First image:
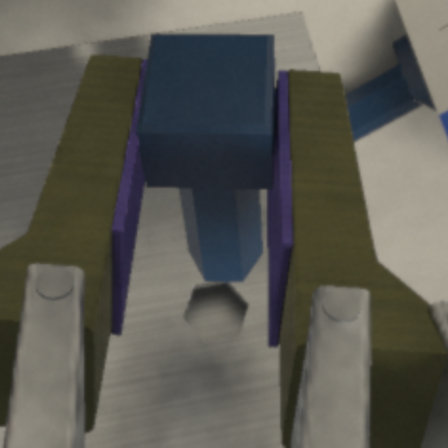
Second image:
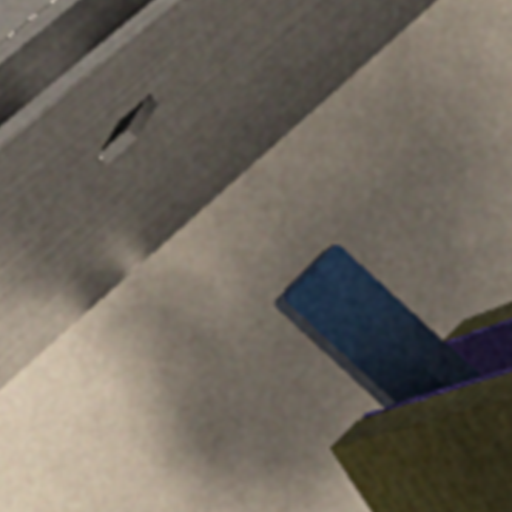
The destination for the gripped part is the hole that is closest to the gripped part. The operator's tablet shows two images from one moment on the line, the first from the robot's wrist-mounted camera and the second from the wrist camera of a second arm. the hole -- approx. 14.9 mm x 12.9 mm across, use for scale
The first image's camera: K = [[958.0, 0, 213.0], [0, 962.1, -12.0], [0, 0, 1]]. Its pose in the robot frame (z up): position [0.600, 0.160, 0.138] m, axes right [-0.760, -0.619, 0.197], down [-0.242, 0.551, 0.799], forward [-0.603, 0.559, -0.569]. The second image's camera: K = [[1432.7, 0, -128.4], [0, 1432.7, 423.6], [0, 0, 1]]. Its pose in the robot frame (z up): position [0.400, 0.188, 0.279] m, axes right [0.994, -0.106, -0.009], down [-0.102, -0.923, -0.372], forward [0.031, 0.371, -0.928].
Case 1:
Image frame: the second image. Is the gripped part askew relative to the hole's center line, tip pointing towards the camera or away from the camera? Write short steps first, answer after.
If it were straight, the gripped part would be seen about 82° from end-on
It's seen about 94° from end-on
Its tail end leans 94 - 82 = 12° away from the camera, so its tip points towards the camera
Answer: towards
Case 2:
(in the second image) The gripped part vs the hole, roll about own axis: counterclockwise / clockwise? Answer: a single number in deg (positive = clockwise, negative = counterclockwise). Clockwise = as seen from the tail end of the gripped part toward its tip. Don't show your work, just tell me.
15
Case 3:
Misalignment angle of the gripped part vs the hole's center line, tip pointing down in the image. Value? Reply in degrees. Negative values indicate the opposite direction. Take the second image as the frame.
-3
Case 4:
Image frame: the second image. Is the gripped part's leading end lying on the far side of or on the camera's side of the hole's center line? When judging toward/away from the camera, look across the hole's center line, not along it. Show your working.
The second image: tip at [303, 273], hole at [128, 129]
The first image: tip at [225, 253], hole at [216, 310]
Let g be the gap along the axis, d the offset away from the second image's camera, and s the offset downward in the second image
s ≈ -0.6 mm
In the second image it looks 35.9 mm out along the axis: 0.96 g + 0.28 d = 35.9
In the first image it looks 0.5 mm across the axis (right is positive): -0.76 d + 0.65 s = 0.5
Solving: g = 37.7 mm, d = -1.2 mm
Answer: camera's side
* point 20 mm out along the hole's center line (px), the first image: [220, 279]
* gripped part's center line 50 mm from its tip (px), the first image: [207, 79]
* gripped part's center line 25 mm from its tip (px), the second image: [421, 381]
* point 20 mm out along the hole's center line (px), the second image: [218, 205]
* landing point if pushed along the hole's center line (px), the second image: [129, 126]
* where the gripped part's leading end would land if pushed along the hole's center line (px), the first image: [217, 316]
